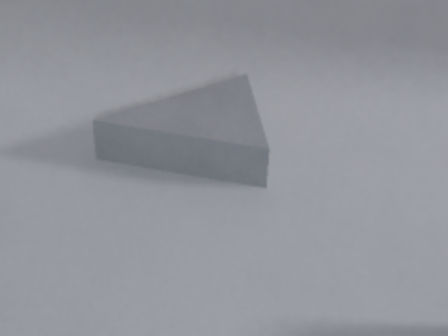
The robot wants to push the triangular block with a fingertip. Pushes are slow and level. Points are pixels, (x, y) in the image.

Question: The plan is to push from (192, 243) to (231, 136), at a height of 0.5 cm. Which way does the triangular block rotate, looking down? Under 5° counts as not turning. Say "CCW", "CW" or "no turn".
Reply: CCW
